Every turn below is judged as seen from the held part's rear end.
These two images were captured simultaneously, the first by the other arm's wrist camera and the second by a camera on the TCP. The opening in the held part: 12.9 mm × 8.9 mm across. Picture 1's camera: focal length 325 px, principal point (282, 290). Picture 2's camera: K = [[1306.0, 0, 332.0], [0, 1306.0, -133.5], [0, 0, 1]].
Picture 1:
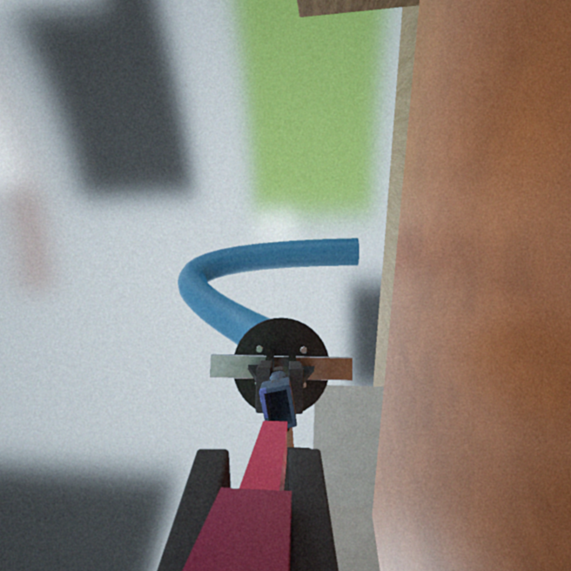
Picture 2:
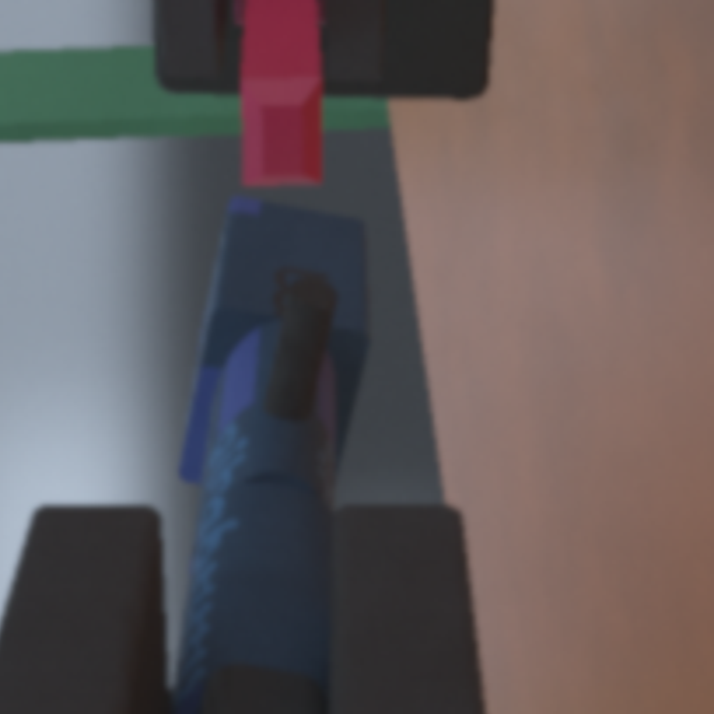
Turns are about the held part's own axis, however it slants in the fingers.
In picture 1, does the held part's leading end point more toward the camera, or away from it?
Toward

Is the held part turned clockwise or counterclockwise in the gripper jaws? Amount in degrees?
Clockwise, 12°

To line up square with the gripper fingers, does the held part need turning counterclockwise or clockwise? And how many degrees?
Counterclockwise, 12°
